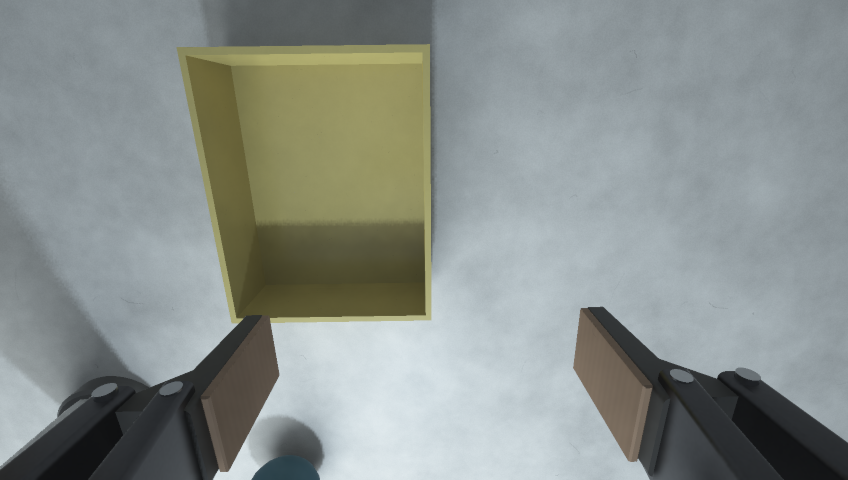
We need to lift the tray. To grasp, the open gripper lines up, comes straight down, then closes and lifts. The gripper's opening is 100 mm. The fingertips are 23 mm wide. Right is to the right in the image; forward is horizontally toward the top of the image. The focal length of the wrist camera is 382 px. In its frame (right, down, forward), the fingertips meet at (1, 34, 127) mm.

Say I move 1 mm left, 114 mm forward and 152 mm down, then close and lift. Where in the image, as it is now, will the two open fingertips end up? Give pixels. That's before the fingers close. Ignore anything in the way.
(338, 40) and (501, 36)

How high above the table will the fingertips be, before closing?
26 mm

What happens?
A finger hits the tray on the way in.

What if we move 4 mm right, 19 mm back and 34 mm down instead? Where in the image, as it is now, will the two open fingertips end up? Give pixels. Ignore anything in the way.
(318, 337) and (549, 331)

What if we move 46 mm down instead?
(312, 285) and (536, 280)
